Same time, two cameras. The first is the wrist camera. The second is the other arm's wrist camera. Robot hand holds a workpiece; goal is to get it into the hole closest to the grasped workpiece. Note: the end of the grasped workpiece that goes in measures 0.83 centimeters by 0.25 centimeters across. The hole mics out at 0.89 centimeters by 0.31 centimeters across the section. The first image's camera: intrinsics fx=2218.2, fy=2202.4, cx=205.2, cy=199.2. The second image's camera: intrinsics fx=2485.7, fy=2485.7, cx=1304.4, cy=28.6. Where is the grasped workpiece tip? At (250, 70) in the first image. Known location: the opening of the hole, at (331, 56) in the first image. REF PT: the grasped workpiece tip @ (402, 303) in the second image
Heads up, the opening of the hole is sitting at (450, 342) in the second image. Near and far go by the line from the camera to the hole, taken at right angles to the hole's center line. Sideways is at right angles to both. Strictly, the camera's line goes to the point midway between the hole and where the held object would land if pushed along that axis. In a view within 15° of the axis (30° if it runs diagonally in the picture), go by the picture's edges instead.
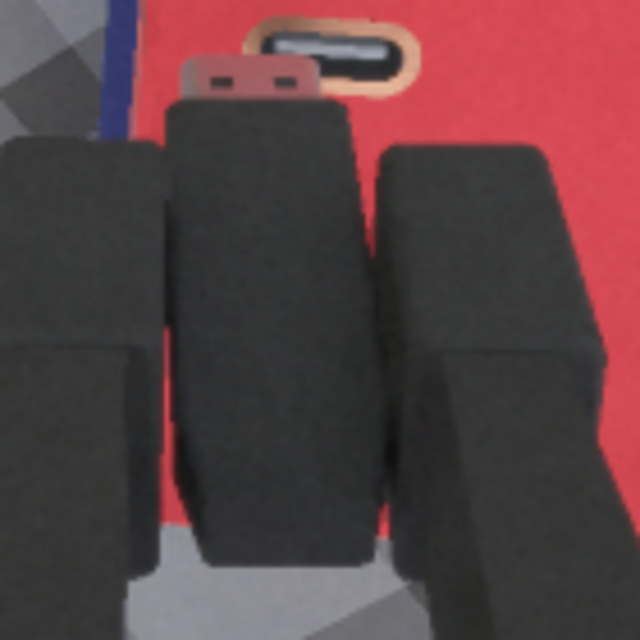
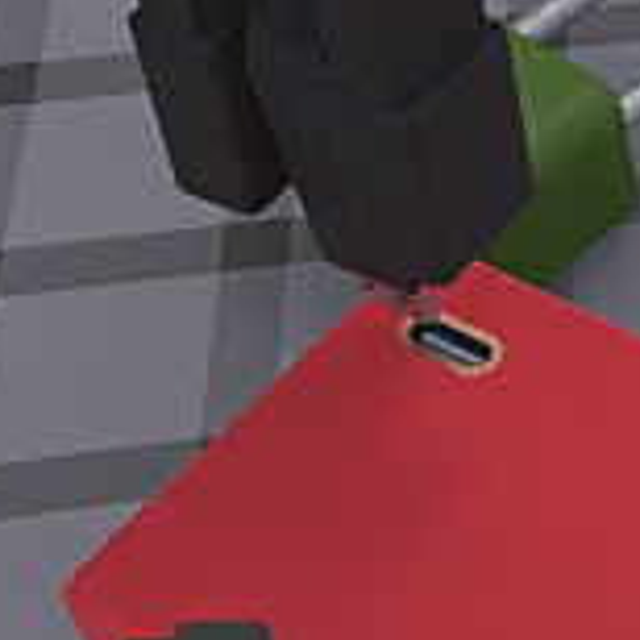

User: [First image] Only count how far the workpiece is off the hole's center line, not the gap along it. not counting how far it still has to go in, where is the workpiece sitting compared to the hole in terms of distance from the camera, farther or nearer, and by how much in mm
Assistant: nearer, 1 mm
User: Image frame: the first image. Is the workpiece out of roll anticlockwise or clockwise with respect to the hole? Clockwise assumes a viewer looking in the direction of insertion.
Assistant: anticlockwise
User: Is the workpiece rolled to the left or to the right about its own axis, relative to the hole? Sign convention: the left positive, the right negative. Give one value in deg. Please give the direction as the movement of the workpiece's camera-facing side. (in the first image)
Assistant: 4
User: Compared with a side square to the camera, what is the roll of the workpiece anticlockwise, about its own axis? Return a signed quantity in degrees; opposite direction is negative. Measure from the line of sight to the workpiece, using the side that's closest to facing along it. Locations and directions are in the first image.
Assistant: -6
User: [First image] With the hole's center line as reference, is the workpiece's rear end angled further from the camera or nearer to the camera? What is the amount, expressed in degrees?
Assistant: 5° further
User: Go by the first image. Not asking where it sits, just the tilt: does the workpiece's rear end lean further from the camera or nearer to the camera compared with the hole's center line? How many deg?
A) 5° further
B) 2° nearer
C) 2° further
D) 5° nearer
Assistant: A
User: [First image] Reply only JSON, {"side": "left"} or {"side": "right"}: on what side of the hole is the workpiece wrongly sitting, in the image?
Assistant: {"side": "left"}
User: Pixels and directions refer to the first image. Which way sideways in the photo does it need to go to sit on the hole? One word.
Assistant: right
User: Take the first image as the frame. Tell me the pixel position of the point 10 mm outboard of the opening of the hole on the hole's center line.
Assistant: (342, 136)
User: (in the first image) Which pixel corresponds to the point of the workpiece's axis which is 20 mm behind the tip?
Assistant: (267, 274)
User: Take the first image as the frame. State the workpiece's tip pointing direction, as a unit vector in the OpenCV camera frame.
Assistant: [-0.03, -0.58, 0.82]
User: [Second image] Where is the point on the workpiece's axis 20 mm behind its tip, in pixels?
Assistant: (352, 168)
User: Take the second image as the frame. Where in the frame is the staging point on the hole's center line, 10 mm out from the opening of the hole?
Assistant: (431, 272)
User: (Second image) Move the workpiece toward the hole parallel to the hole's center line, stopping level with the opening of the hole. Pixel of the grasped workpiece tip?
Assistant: (407, 322)
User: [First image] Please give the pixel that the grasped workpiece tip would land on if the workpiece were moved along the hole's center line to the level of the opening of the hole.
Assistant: (248, 50)
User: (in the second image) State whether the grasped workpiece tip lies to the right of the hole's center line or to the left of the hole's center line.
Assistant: left
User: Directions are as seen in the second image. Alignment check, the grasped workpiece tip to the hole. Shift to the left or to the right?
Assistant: right
